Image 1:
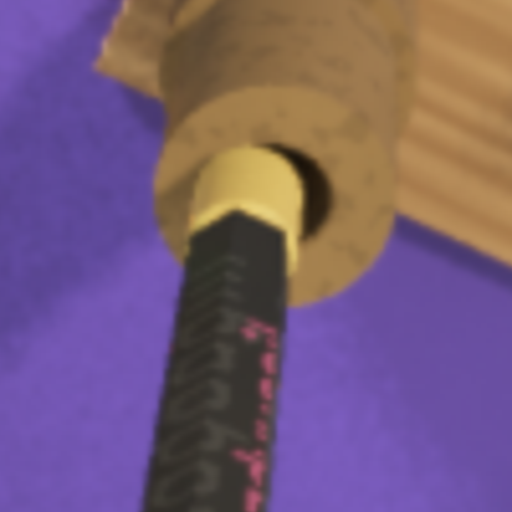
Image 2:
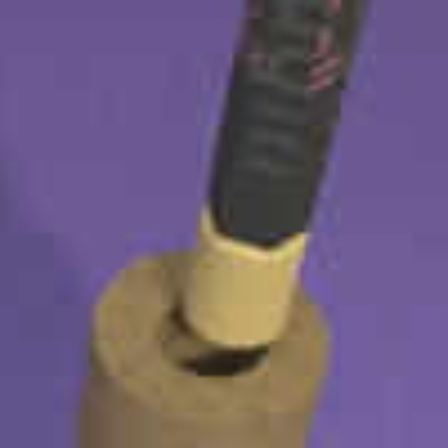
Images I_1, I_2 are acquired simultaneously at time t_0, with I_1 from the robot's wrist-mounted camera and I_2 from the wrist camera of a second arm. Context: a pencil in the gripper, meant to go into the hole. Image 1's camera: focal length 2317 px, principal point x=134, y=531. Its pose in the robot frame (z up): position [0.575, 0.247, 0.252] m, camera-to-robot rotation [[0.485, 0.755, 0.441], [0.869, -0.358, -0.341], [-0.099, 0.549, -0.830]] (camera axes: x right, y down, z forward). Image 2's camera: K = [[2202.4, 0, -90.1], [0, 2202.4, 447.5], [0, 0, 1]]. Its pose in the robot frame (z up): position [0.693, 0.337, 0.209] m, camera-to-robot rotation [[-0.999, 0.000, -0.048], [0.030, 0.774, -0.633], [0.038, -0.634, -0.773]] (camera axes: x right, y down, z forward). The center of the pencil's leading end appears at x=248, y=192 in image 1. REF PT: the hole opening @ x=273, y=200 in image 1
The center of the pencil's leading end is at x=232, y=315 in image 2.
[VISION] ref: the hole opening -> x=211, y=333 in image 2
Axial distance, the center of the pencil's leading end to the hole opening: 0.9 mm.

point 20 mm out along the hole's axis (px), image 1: x=262, y=299
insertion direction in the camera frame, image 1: [0.10, -0.55, 0.83]
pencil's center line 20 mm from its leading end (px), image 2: x=268, y=164
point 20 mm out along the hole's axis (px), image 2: x=243, y=182
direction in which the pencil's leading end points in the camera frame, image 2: [-0.04, 0.63, 0.78]
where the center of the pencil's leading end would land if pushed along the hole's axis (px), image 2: x=231, y=322
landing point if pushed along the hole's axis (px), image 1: x=249, y=188
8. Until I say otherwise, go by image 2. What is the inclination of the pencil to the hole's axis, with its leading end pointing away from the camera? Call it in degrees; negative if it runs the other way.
0.2
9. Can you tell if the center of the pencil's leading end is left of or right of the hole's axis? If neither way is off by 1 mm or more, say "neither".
right
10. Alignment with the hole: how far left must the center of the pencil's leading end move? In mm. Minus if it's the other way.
1.6
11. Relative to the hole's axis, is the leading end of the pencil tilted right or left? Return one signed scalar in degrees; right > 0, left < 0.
-0.4
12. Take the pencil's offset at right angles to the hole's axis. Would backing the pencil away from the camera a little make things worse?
Yes
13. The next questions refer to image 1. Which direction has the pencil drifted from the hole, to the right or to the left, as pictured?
It has drifted to the left.
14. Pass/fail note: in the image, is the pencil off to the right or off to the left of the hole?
Off to the left
